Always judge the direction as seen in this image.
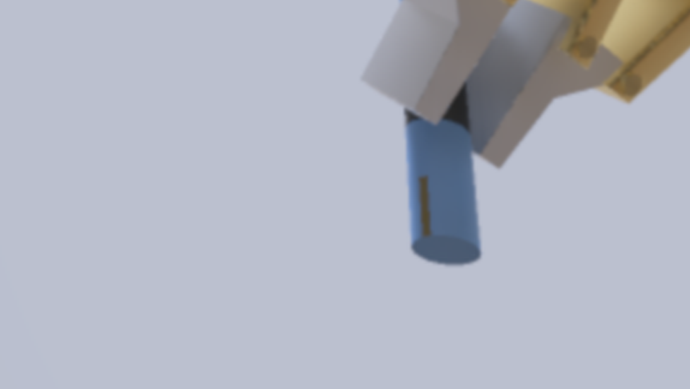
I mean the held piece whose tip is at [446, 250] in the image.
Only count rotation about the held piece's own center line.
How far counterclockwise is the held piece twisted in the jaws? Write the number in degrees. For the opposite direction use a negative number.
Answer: 24

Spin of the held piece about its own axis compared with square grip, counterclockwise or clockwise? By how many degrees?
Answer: counterclockwise, 24°

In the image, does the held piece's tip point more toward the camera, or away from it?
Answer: toward
